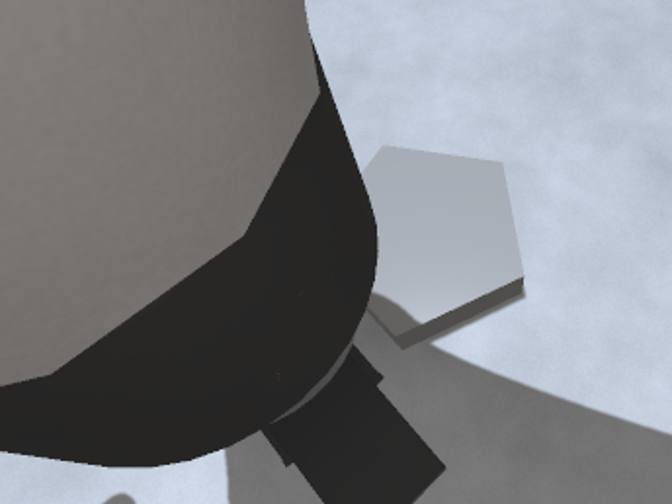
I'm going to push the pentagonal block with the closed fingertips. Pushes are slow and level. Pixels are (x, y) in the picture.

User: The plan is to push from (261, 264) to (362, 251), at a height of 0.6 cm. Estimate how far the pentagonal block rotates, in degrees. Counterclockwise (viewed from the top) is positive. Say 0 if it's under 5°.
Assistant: 0
